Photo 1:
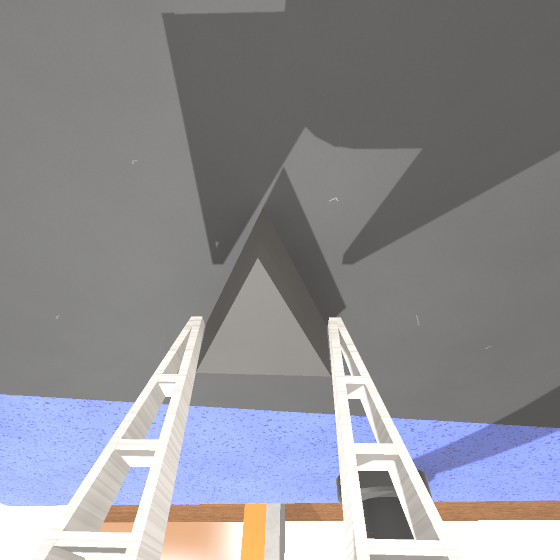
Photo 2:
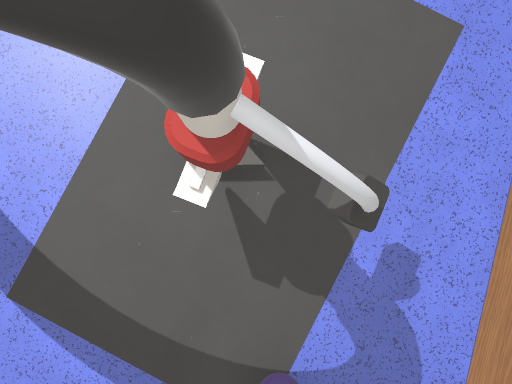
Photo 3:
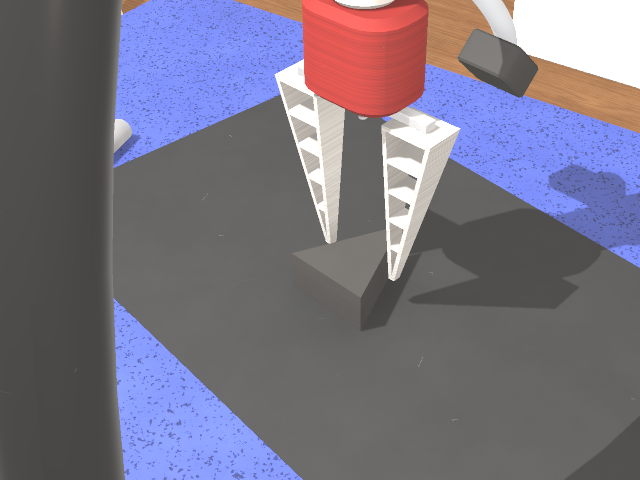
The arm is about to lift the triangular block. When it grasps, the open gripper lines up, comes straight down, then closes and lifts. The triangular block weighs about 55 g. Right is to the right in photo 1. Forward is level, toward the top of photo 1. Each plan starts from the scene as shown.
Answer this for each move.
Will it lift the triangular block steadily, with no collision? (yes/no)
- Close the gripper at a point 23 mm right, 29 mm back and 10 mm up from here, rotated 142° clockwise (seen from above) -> no
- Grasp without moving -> yes
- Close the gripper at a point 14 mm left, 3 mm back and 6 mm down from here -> no
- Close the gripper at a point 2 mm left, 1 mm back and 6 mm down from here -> yes
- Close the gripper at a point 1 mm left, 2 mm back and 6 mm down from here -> yes
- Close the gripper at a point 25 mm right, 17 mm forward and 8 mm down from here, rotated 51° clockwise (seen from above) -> no
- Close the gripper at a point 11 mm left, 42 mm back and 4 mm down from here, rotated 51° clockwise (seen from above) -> no
